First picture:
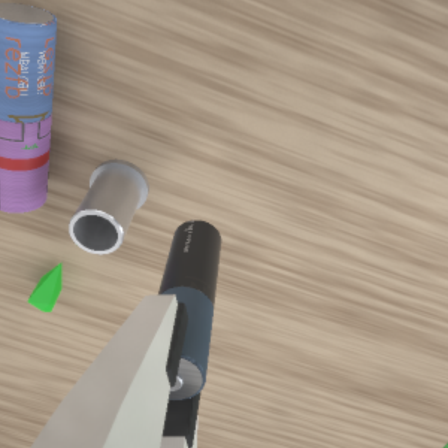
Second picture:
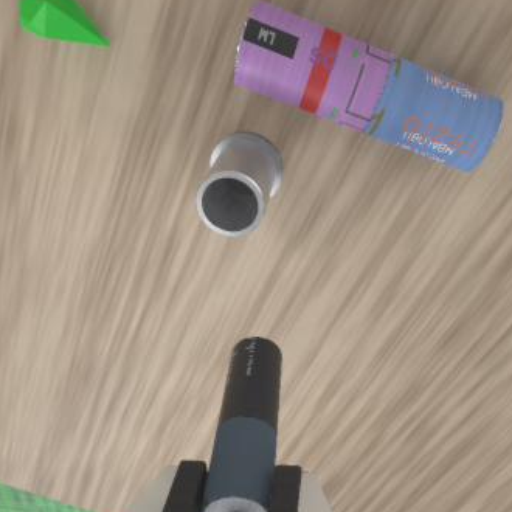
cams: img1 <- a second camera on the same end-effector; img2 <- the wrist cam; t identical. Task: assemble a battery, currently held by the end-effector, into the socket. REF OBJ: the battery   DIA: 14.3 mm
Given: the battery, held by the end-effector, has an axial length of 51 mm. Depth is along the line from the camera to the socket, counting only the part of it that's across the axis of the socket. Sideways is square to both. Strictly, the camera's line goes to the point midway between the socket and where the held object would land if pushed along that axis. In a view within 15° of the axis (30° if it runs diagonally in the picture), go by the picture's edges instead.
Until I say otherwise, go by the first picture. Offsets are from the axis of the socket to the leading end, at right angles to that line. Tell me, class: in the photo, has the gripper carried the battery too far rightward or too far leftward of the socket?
It has carried it too far rightward.

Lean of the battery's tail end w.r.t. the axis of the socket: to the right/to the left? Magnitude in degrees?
0 degrees

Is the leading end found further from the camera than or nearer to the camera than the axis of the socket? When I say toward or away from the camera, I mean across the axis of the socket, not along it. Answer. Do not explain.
nearer

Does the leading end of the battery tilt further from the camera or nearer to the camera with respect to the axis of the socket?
further

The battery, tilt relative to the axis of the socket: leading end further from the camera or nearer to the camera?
further

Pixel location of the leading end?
(197, 239)

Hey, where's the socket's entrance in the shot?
(95, 233)

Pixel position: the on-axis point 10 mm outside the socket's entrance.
(86, 251)

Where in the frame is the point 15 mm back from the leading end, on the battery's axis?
(191, 271)

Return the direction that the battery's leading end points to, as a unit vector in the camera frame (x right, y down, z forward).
[0.03, -0.46, 0.89]

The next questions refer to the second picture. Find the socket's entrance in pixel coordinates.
(230, 205)

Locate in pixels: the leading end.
(257, 356)

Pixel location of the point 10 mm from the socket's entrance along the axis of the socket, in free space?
(223, 220)

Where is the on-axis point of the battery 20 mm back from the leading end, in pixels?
(250, 407)

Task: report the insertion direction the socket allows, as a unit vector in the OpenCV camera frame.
[0.04, -0.54, 0.84]

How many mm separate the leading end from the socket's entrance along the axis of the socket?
15.9 mm

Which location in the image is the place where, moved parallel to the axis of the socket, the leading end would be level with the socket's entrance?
(263, 323)

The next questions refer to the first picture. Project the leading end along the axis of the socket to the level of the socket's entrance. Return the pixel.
(203, 209)
